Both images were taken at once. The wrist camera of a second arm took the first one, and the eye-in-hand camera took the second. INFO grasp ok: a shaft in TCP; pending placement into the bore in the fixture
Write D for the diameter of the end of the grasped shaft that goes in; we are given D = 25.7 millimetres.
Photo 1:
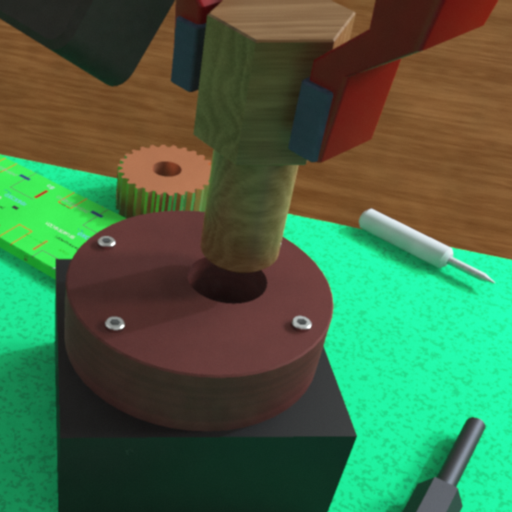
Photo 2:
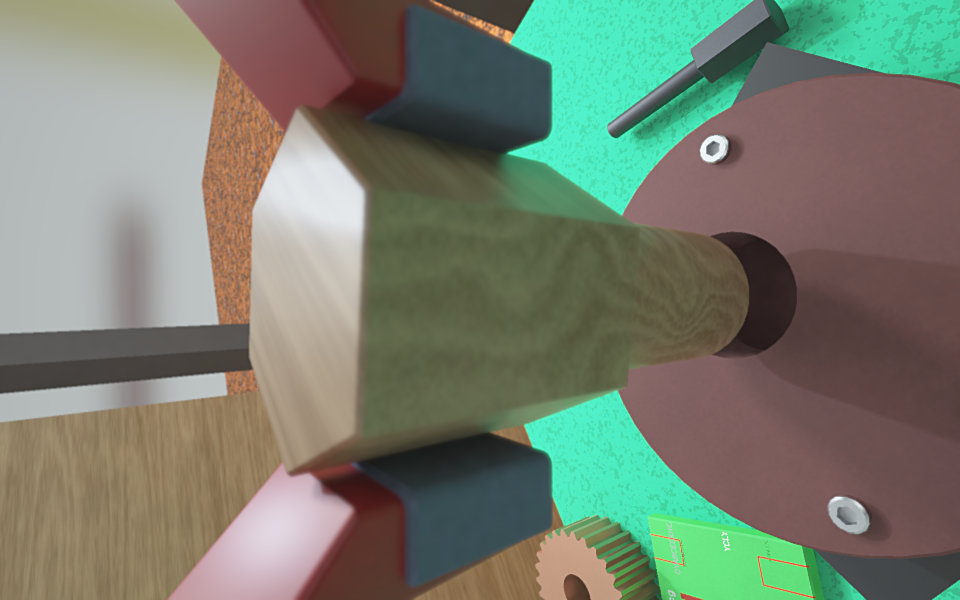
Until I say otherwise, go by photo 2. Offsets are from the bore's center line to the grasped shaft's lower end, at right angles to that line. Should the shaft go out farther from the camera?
No
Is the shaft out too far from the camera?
Yes
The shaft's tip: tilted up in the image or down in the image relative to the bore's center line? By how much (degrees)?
Down, 1°
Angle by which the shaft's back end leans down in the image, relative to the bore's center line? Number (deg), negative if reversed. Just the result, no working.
-1
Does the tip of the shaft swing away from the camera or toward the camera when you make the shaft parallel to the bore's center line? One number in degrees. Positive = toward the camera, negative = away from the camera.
2
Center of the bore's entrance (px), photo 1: [227, 278]
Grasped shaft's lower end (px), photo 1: [238, 252]
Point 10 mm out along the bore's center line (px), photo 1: [231, 254]
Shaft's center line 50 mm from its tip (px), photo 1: [263, 115]
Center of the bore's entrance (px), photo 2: [727, 295]
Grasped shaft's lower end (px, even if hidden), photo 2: [688, 295]
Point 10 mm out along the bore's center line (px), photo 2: [702, 295]
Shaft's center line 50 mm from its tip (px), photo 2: [506, 295]
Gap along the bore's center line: 9.6 mm
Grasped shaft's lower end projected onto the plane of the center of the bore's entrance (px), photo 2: [712, 295]
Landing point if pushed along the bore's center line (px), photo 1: [234, 275]
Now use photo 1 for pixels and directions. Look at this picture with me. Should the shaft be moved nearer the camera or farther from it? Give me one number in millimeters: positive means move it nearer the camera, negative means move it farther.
+2.5 mm
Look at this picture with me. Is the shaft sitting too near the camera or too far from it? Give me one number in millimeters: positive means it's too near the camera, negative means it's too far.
-2.5 mm
